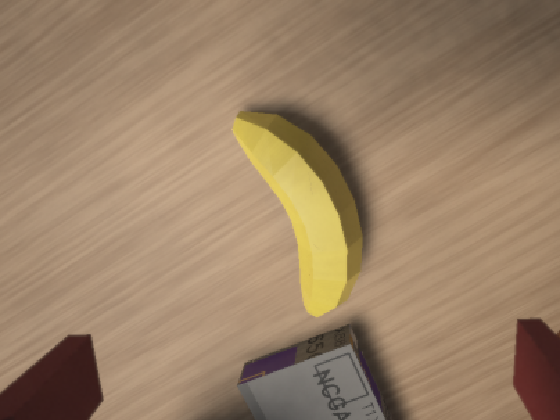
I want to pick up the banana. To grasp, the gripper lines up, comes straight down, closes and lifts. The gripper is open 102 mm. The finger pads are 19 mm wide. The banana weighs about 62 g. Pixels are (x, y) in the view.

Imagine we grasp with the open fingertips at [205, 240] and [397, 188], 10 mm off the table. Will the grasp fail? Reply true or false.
false
